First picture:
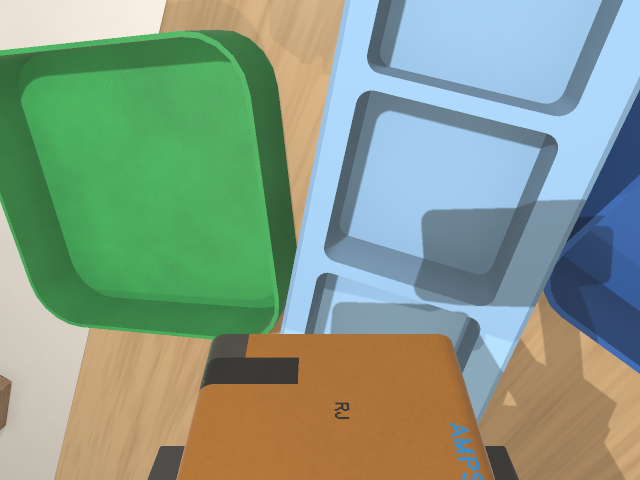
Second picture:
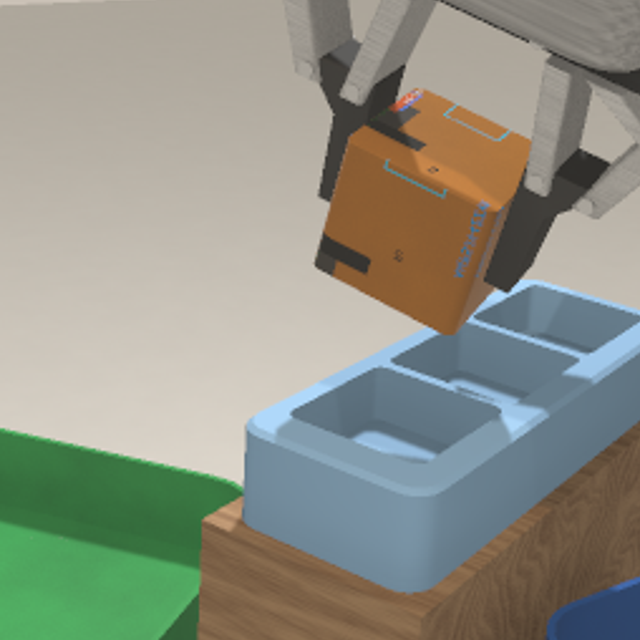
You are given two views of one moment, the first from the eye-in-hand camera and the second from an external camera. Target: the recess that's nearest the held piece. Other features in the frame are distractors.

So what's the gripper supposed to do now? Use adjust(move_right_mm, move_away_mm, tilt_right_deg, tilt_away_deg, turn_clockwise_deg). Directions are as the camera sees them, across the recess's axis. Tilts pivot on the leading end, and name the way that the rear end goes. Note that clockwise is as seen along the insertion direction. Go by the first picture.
adjust(7.6, 14.3, -17, -6, 10)
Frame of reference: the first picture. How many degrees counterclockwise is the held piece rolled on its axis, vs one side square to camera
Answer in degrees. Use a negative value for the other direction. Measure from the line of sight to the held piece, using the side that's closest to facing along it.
-1
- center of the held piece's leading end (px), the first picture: (330, 411)
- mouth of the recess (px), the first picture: (378, 359)
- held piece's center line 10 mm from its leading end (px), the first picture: (331, 454)
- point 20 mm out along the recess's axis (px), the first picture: (366, 406)
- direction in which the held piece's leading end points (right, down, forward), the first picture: [0.00, -0.55, 0.83]
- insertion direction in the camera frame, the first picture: [0.27, -0.40, 0.88]
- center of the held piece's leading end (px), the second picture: (414, 267)
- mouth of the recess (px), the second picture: (397, 412)
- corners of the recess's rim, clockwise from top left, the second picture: (284, 414), (378, 365), (506, 409), (420, 466)
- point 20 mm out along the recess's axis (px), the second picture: (403, 350)
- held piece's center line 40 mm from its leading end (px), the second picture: (451, 155)
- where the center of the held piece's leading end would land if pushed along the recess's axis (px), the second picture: (404, 389)
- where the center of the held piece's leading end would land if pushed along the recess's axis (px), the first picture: (365, 313)
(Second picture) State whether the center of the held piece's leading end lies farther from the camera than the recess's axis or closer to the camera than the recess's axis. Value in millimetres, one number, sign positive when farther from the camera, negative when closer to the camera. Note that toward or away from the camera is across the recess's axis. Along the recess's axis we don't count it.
16.1
